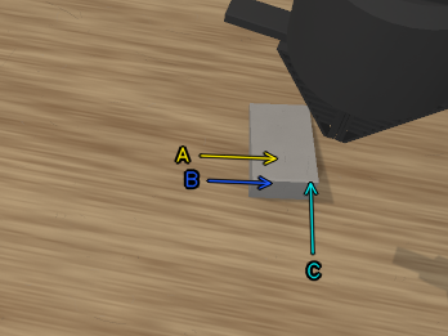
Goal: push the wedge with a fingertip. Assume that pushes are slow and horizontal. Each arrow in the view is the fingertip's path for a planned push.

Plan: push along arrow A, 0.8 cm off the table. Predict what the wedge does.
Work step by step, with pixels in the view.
The push goes from [200, 155] to [275, 158].
In the view, it goes mostly right.
The center of mass is at [281, 157].
The push's line passes through the center of mass.
Pushing right, through the center of mass, slides it with almost no turn.
Answer: It slides along with almost no turn.
